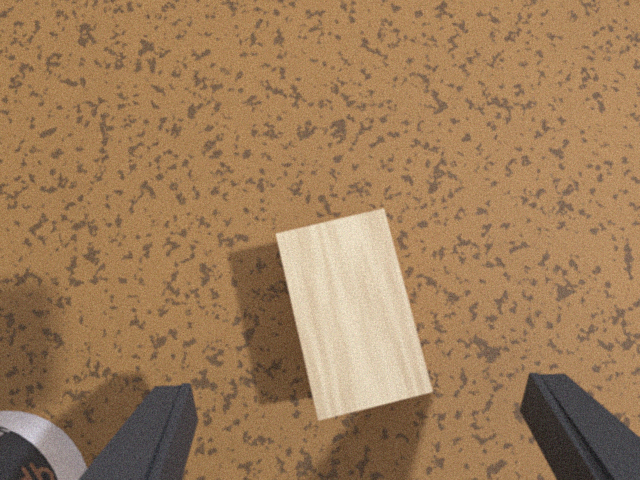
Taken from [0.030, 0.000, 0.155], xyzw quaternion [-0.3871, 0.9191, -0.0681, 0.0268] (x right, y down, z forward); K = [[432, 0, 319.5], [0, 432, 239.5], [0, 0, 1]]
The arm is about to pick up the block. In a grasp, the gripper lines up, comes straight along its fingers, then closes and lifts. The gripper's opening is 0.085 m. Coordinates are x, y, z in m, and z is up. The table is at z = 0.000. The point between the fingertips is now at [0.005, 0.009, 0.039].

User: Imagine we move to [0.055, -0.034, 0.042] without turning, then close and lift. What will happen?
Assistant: The fingers miss it, and close on air.

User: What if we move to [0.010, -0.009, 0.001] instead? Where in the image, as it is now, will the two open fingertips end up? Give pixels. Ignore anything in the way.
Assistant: [253, 330] and [495, 323]
